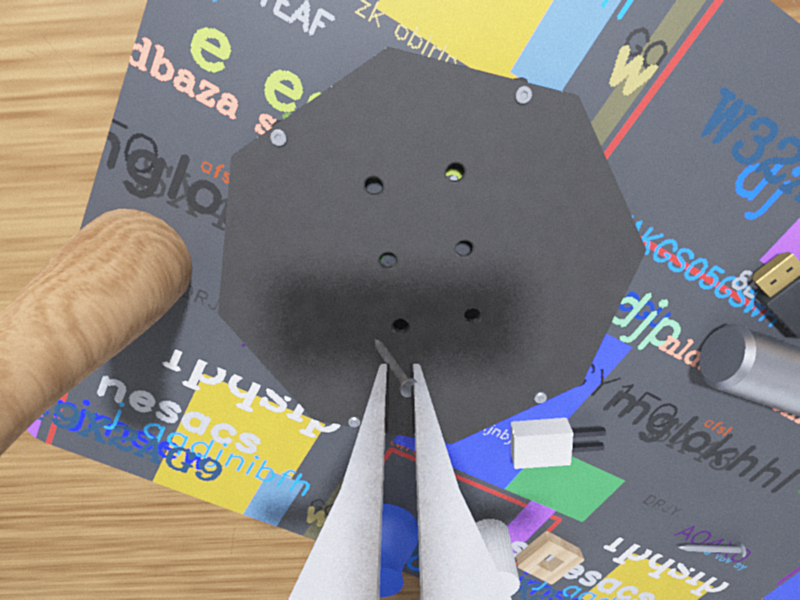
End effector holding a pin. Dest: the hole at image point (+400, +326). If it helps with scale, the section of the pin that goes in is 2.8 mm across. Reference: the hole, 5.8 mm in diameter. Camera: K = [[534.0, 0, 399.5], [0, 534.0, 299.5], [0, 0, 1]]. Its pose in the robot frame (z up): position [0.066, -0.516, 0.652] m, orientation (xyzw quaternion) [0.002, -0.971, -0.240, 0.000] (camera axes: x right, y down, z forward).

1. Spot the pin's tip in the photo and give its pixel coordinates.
(375, 339)
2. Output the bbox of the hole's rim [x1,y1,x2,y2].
[392, 319, 408, 333]
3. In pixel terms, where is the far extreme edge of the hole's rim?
(400, 333)
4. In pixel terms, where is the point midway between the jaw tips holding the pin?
(400, 368)
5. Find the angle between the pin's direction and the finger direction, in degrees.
23°
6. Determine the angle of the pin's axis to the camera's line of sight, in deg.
38°
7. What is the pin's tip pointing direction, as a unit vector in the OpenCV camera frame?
[-0.39, -0.44, 0.81]
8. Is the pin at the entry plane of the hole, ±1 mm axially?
Yes
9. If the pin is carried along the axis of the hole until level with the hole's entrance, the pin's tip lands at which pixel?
(375, 339)
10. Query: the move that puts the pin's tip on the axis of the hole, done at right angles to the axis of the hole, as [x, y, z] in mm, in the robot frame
[-9.0, -5.2, 0.0]
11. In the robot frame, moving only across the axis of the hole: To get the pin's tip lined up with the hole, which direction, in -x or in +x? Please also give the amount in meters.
-x, 0.0090 m
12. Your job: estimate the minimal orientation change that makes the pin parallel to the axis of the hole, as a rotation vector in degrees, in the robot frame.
[1, 23, 0]
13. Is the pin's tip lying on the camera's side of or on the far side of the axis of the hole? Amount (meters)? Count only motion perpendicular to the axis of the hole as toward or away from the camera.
Far side, 0.0056 m
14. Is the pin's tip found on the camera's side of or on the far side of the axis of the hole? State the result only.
Far side
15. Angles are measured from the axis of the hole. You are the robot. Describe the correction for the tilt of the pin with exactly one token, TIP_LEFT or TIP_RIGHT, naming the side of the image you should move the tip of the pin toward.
TIP_RIGHT
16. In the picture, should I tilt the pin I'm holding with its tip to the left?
No
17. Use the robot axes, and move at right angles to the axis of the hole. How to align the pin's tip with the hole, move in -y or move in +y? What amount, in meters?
-y, 0.0052 m
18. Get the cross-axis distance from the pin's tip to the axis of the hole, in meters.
0.0104 m
